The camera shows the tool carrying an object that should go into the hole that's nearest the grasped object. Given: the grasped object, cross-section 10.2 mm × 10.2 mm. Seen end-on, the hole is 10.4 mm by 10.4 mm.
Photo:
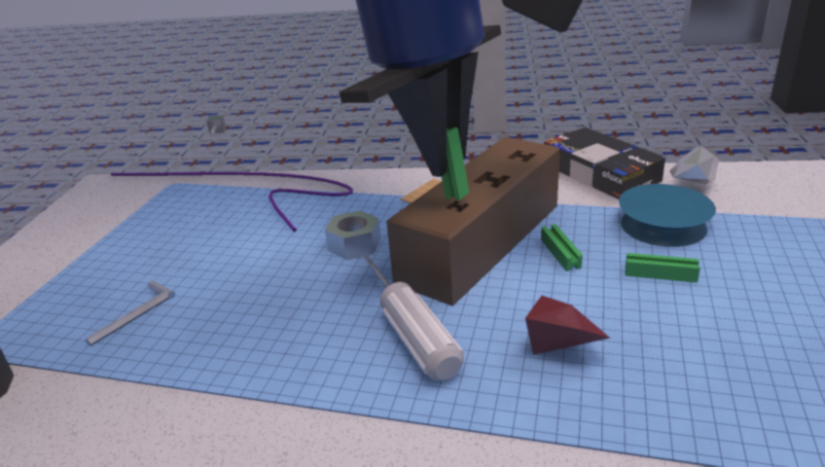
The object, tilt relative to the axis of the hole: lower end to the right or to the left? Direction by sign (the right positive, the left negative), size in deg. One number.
8
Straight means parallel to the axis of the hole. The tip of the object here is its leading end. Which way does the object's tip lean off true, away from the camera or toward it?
Toward
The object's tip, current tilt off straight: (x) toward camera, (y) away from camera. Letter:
x
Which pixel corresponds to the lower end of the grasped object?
[457, 196]
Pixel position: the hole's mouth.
[457, 206]
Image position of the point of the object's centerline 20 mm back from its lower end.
[451, 164]
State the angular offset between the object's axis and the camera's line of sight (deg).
67°
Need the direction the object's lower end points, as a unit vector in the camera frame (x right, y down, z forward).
[0.20, 0.88, 0.43]
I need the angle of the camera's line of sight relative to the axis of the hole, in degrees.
61°
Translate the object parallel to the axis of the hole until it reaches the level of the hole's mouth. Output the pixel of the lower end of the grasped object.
[457, 205]
